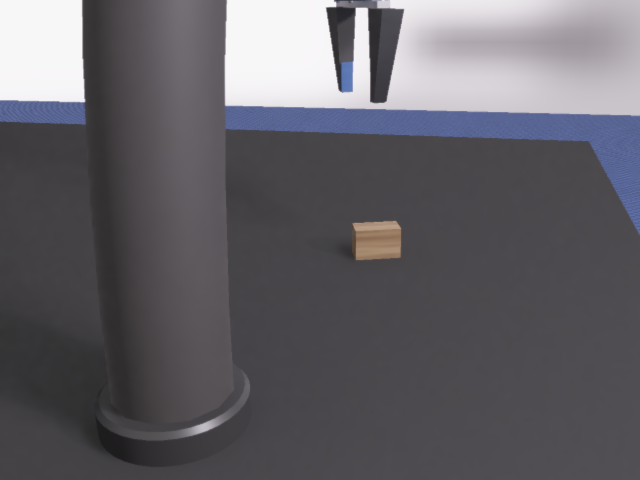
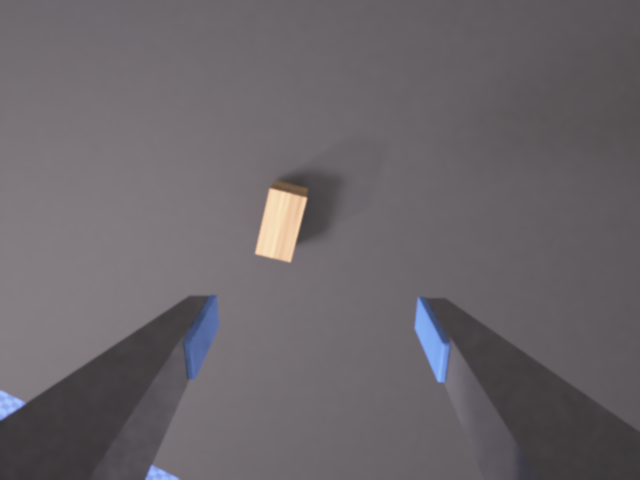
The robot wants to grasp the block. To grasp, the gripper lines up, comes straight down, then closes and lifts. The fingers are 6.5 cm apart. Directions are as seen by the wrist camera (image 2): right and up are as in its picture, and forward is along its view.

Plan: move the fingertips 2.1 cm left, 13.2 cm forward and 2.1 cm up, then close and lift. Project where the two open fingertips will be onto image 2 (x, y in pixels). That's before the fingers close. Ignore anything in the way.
[237, 242] and [335, 243]

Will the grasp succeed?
Yes

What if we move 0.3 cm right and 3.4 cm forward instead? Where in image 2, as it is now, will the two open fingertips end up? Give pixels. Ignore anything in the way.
[245, 296] and [402, 297]

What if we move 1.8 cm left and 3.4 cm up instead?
[162, 206] and [360, 208]
